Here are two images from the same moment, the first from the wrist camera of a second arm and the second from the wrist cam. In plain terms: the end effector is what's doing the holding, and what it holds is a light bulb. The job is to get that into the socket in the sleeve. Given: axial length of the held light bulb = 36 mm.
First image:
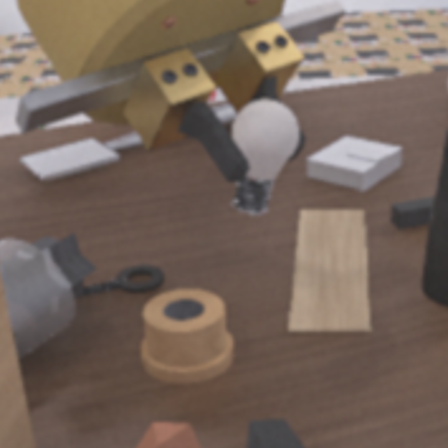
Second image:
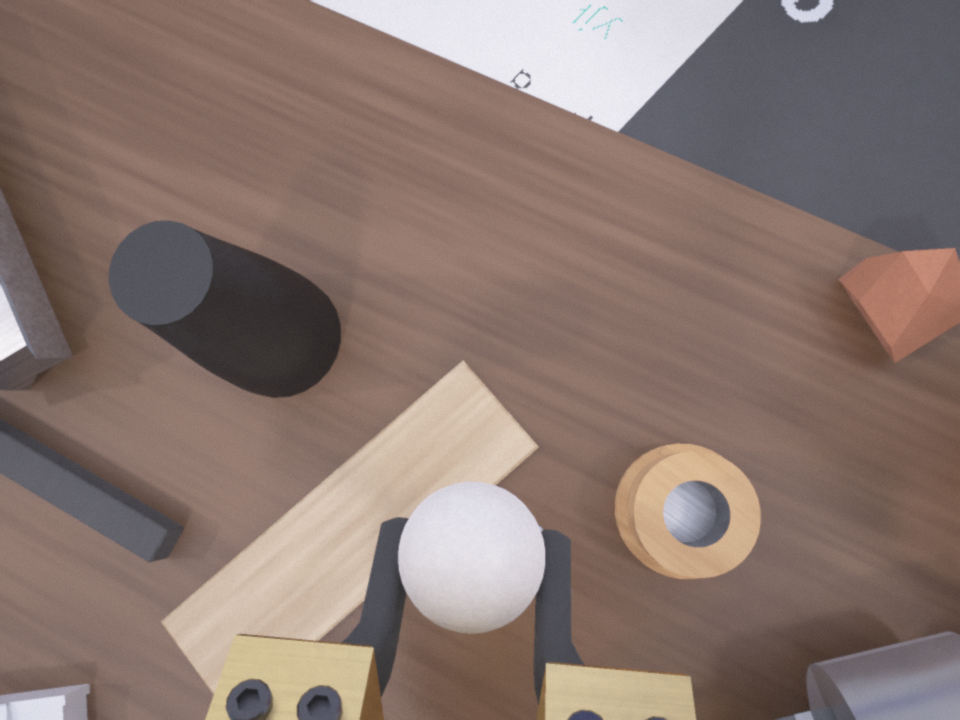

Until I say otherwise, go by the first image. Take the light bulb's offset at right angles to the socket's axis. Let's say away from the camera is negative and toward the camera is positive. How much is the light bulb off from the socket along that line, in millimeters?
-26.8 mm

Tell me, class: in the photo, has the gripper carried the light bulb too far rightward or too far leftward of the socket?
It has carried it too far rightward.

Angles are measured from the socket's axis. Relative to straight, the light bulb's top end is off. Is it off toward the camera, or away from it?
away

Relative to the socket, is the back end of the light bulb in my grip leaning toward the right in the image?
Yes
